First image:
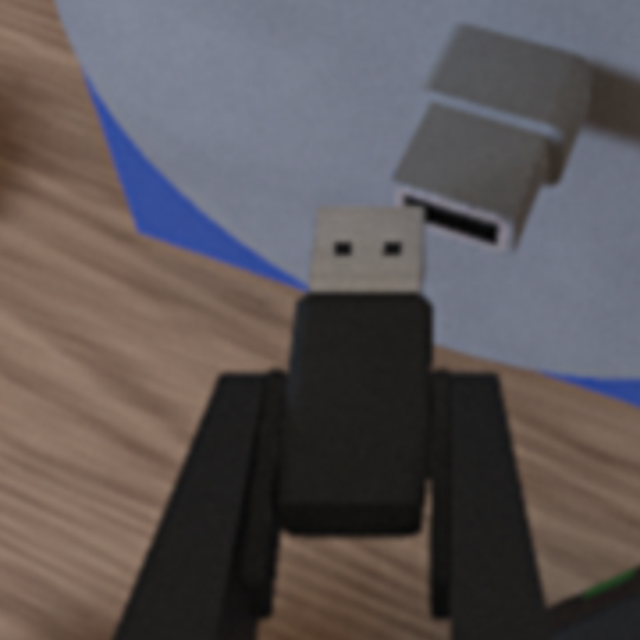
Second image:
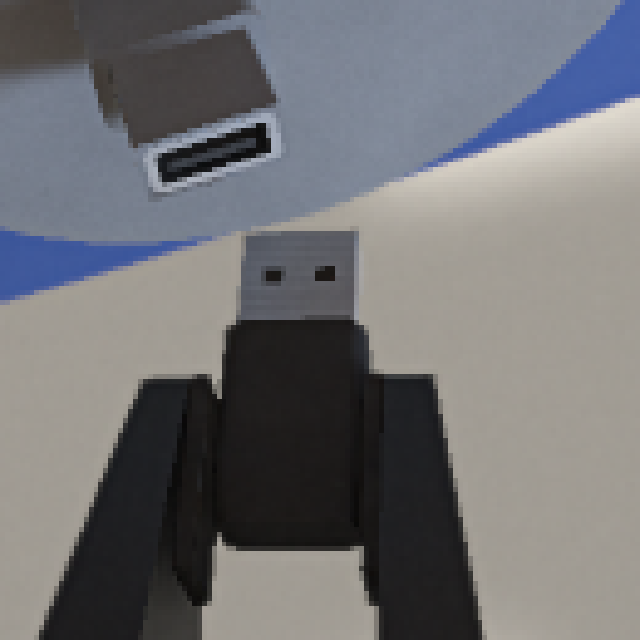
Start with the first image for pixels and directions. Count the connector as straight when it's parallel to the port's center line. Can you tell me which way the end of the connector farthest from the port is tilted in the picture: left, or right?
Right
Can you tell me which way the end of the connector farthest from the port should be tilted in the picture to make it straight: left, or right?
Left
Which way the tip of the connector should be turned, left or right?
It should be turned to the right.
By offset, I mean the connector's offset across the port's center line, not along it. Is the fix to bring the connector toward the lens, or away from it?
Away from the lens, 6 mm.
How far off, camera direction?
6 mm too close to the camera.
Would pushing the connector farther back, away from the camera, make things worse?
No
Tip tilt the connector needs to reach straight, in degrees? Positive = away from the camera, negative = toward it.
-9°
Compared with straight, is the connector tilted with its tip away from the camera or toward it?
It's tilted with its tip away from the camera.
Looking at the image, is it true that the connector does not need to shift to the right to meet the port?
No
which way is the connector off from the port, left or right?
left
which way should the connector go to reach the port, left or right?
right
